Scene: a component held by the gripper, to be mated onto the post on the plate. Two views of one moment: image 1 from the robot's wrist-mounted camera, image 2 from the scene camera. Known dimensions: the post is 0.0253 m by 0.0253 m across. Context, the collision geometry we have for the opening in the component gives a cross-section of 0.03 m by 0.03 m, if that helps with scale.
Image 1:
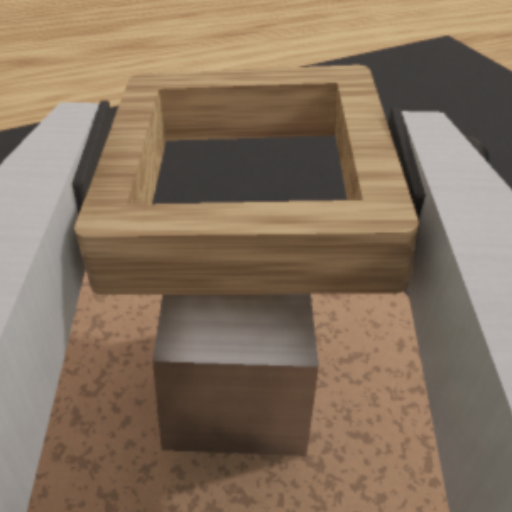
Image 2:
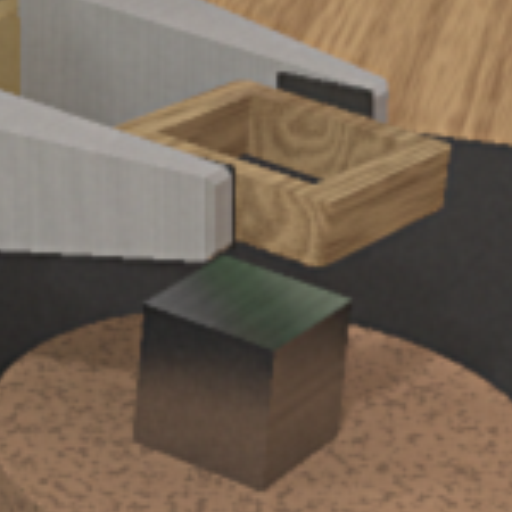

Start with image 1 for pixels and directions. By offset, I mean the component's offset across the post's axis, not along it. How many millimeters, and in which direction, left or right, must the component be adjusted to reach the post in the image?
1.5 mm, left

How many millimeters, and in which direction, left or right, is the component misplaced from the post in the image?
1.5 mm, right

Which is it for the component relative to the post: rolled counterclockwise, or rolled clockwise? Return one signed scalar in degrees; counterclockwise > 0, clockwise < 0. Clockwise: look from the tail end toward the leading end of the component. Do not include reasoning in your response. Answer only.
-1

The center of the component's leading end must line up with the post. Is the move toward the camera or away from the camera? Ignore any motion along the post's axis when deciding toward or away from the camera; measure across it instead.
toward

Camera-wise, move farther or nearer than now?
Nearer

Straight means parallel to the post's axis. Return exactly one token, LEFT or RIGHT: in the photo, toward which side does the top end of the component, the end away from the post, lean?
LEFT

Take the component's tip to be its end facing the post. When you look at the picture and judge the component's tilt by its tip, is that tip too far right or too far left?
The tip is too far right.
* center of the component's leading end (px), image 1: (248,192)
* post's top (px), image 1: (236,298)
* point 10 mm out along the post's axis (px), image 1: (237,256)
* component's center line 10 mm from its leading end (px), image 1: (245,140)
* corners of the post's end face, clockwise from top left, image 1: (170,243), (305,247), (319,366), (152,361)
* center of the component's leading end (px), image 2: (274,199)
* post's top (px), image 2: (248,301)
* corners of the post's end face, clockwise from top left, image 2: (143,303), (223,254), (351,299), (274,350)
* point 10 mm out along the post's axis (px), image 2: (253,245)
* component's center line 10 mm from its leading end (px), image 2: (282,141)
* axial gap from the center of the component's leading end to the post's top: 20.0 mm
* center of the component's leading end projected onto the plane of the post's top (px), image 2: (264,311)
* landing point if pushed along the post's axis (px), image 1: (245,280)

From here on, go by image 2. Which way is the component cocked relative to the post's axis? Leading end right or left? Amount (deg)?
left, 2°

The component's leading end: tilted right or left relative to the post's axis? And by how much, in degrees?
left, 2°
